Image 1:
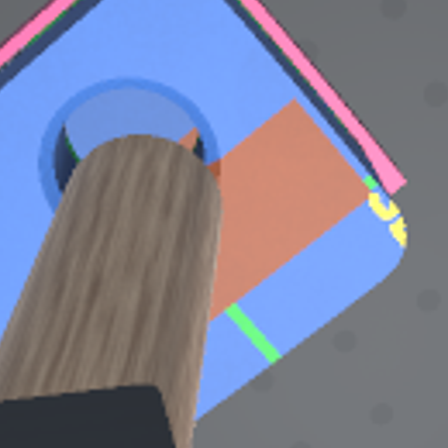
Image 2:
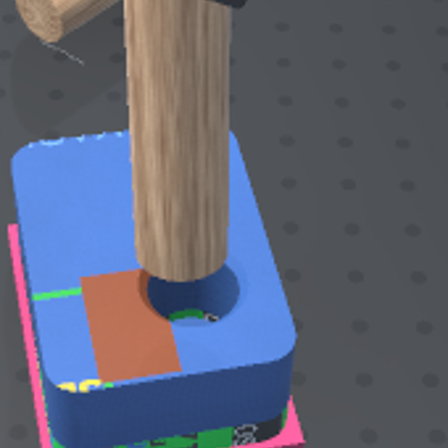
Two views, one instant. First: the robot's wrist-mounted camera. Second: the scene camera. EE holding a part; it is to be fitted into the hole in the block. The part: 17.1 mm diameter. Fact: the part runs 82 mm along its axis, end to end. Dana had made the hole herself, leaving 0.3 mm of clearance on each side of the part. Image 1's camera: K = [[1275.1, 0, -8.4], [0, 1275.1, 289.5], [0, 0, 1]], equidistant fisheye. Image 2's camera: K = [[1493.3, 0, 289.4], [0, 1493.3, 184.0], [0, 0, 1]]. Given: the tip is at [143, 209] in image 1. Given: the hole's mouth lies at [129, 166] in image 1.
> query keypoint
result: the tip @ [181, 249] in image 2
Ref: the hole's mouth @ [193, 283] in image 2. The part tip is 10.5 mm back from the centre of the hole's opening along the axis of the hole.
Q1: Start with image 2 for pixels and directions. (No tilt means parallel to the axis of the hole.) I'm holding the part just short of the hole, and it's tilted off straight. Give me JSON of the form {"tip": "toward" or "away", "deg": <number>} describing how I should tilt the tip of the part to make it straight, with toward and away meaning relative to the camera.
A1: {"tip": "away", "deg": 7}

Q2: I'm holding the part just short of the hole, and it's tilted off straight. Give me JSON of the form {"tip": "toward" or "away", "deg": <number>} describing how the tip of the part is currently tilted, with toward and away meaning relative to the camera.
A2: {"tip": "toward", "deg": 7}

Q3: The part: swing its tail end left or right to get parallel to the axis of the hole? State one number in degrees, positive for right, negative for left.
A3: +2

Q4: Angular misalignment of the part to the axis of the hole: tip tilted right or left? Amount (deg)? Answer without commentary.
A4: 2 degrees right
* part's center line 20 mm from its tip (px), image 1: [120, 294]
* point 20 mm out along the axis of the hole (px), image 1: [124, 223]
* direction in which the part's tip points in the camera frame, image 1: [0.21, -0.45, 0.87]
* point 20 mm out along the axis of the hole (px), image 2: [195, 212]
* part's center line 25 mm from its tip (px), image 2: [179, 142]
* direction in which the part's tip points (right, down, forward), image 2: [-0.03, 0.77, 0.63]
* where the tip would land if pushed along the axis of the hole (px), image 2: [181, 286]
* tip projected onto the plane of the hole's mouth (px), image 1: [144, 180]
